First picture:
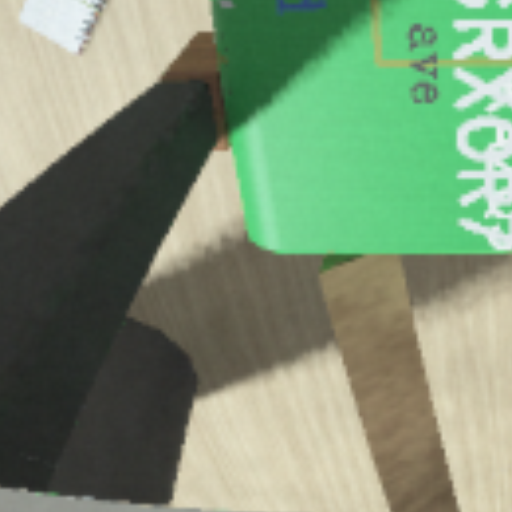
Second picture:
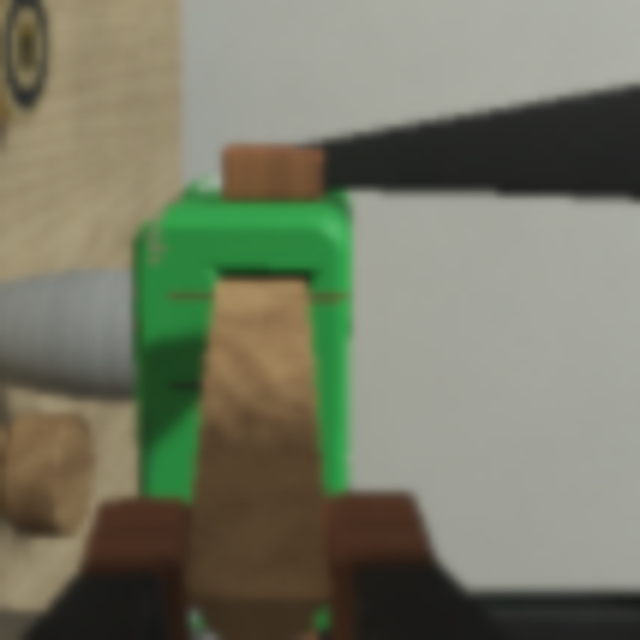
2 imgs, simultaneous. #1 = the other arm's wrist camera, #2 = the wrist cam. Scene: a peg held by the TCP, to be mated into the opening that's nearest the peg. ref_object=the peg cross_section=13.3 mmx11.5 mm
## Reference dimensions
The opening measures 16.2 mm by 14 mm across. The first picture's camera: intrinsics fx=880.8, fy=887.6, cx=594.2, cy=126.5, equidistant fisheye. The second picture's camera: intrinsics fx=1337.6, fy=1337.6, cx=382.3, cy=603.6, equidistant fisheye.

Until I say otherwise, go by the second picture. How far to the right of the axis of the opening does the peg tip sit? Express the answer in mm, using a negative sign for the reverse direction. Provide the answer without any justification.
0.0
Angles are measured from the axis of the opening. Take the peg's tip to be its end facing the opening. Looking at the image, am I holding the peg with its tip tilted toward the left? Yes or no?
Yes
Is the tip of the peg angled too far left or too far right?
Too far left
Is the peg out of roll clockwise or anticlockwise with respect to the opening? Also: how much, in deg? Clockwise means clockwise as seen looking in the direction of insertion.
clockwise, 1 deg
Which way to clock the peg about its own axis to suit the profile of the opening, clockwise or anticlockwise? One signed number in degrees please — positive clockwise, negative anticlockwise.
-1
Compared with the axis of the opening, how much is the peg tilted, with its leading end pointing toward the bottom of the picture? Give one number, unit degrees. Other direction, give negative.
-6
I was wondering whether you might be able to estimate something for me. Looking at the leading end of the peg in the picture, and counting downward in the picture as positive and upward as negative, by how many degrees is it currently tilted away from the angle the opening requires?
-6°
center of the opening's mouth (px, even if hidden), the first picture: (348, 208)
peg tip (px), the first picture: (348, 246)
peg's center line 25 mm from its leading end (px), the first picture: (380, 371)
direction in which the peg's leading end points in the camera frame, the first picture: [-0.07, -0.90, -0.42]
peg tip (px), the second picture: (261, 304)
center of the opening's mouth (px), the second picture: (264, 300)
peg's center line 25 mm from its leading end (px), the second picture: (260, 359)
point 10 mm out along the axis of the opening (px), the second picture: (259, 313)
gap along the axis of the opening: 7.0 mm
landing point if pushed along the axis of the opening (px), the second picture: (264, 295)
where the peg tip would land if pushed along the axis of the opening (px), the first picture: (343, 208)
